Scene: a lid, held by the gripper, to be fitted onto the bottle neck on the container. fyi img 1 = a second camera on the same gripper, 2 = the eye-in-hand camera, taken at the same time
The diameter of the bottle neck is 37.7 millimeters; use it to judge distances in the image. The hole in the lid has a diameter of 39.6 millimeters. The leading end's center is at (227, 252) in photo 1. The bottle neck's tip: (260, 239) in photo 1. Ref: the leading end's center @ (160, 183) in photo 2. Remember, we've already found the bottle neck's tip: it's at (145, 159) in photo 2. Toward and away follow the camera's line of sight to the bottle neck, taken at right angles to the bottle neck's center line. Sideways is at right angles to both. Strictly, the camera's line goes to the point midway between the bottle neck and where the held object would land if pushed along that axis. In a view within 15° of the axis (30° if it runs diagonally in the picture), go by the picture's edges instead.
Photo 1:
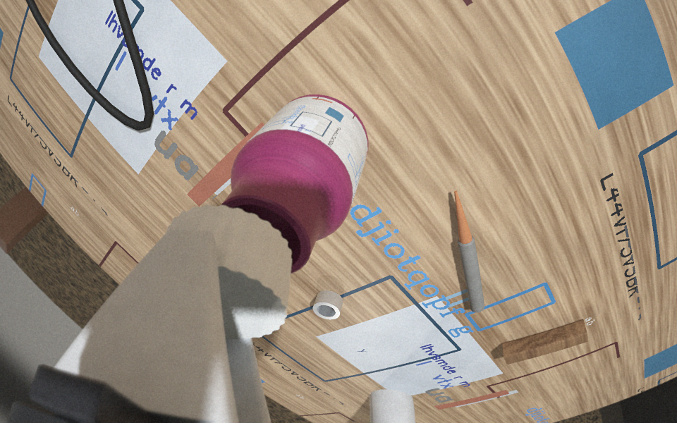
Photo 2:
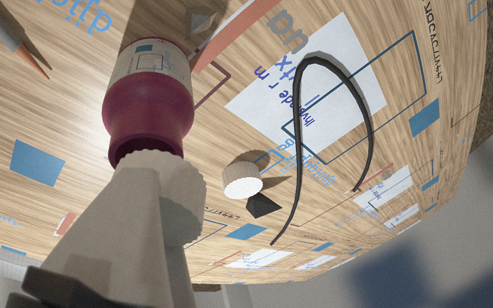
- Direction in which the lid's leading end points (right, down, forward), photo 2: [-0.01, -0.69, 0.72]
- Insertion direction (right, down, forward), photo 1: [0.21, -0.58, 0.78]
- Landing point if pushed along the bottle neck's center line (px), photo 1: (243, 229)
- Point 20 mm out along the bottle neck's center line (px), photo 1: (237, 279)
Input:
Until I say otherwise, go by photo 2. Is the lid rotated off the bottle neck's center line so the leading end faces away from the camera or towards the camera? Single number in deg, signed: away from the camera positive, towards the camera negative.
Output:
3
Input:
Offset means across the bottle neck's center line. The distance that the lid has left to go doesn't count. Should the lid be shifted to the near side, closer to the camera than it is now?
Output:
Yes
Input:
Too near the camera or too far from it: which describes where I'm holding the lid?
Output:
Too far from it.
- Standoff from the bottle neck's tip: 12.7 mm
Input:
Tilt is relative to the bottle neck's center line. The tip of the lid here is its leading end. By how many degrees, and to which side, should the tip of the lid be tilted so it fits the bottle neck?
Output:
14° to the left
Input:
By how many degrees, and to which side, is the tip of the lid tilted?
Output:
14° to the right
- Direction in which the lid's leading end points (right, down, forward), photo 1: [-0.01, -0.69, 0.72]
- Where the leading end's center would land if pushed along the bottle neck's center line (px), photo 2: (159, 162)
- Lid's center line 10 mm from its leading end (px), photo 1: (221, 277)
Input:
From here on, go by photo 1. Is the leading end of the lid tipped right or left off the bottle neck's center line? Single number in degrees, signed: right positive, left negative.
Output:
-14
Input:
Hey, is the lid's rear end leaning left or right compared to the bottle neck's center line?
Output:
Right
